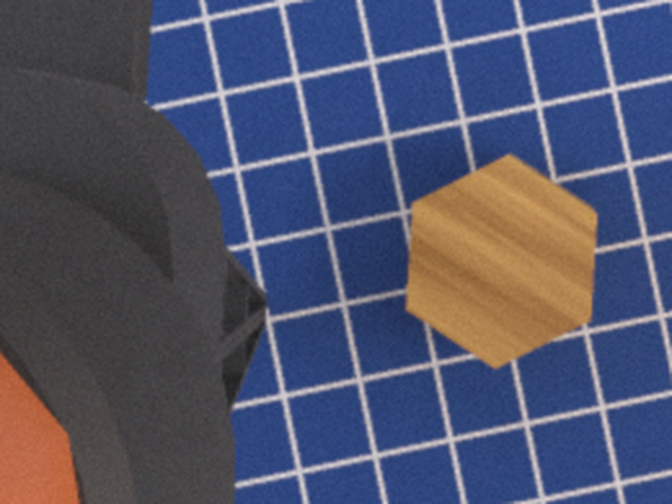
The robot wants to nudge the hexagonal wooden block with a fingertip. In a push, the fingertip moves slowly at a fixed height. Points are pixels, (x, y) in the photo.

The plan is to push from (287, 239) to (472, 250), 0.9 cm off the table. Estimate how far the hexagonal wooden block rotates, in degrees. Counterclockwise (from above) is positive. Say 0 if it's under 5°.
0
